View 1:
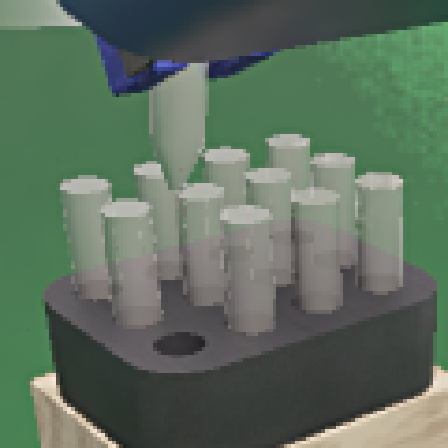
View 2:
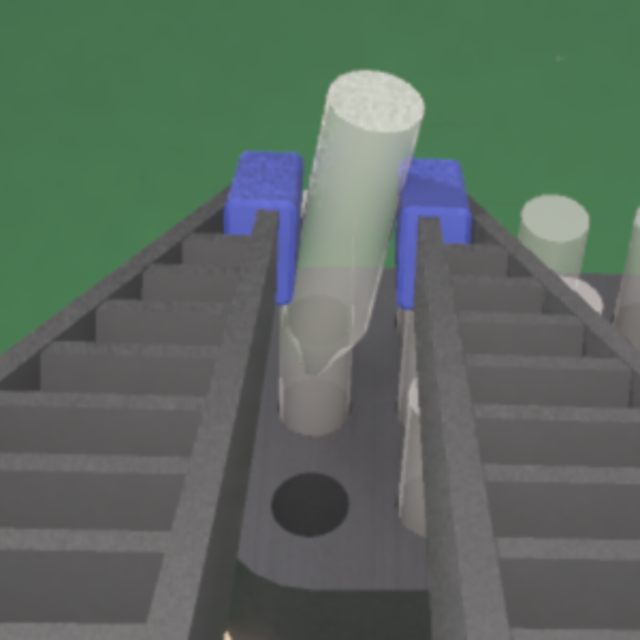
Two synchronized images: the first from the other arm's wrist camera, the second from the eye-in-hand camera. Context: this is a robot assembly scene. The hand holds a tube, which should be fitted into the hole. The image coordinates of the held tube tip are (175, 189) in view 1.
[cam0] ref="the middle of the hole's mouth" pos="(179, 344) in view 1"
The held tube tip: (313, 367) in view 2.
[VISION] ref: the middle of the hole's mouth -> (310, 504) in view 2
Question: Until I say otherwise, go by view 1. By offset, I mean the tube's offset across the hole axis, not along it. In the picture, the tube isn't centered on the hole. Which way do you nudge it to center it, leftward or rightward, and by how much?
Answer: Leftward, 1.7 mm
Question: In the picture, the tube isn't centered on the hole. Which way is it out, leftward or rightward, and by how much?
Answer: Rightward, 1.7 mm
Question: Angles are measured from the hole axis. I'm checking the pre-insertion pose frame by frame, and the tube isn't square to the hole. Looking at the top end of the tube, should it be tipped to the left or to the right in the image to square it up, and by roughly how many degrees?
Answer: To the left, about 7°
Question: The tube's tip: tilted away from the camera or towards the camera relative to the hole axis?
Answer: Towards
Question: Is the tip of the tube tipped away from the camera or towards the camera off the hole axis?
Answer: Towards
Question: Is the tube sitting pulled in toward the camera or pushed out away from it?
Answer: Pulled in toward the camera, 3.3 mm.
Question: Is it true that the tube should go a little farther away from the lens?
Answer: Yes
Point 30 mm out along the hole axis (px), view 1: (164, 182)
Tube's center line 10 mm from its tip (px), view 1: (177, 128)
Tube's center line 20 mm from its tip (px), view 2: (344, 238)
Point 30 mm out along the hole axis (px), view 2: (315, 341)
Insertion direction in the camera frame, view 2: [-0.11, 0.76, 0.64]
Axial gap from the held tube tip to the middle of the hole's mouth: 2.98 cm
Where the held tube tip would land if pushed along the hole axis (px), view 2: (308, 529)
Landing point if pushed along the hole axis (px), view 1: (190, 351)
